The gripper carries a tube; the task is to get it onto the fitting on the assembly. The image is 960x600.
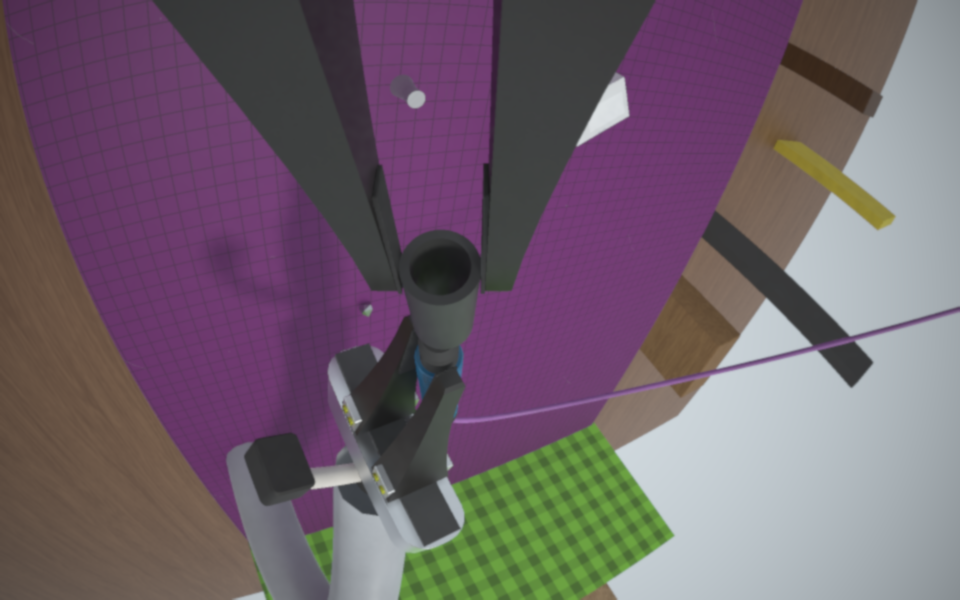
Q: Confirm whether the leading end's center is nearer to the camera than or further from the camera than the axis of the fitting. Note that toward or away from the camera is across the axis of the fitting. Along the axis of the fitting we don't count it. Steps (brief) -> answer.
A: Leading end at [443, 320], fitting at [438, 337]
Gap along the axis ≈ 8.3 mm
Pushed straight on, it lands at [443, 329]
Its miss has a component of 7.7 px further from the camera
Scale that way ≈ 2.59 px/mm
Offset = 7.7 / 2.59 = 3.0 mm
Answer: further
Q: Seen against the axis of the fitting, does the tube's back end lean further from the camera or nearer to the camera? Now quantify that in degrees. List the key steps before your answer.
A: If it were straight, the tube would be seen about 25° from end-on
It's seen about 17° from end-on
Its back end leans 25 - 17 = 8° nearer to the camera, so its leading end points further from the camera
Answer: nearer, 8°
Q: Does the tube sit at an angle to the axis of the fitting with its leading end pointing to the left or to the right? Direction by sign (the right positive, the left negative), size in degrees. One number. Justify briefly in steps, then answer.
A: Leading end at [443, 320]
30 mm back along its center line: [441, 289]
If it were straight, that would be at [443, 276]
The difference has a component of 2.1 px to the left
At about 3.53 px/mm, that's 2.1 / 3.53 = 0.6 mm
Its back end leans asin(0.6 / 30) = 1° that way, so its leading end points to the right
Answer: 1
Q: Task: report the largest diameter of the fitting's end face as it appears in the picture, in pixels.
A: 33 px
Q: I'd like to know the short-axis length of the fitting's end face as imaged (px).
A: 30 px
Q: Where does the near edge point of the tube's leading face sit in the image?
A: [443, 349]
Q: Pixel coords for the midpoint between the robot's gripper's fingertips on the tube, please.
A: [441, 279]
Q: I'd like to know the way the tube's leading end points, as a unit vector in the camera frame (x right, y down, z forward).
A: [-0.04, 0.32, 0.95]
